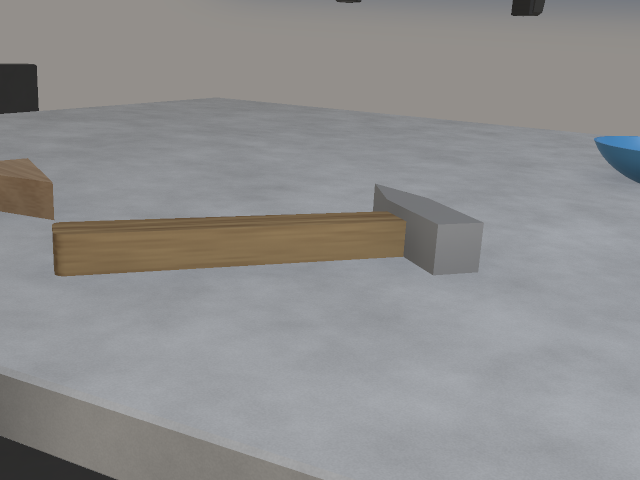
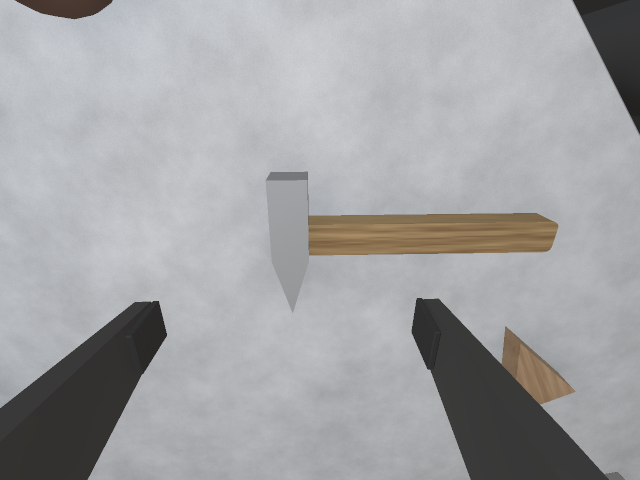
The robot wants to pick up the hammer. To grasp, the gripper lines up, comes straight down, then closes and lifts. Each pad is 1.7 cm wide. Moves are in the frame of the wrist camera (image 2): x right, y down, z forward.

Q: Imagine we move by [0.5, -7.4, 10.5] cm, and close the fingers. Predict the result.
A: It swings in the fingers, since they grip too far from its center of mass.

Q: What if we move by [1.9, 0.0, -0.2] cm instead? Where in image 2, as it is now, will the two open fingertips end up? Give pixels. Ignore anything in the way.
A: [209, 319] and [461, 316]

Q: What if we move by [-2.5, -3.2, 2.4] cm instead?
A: [137, 238] and [347, 237]
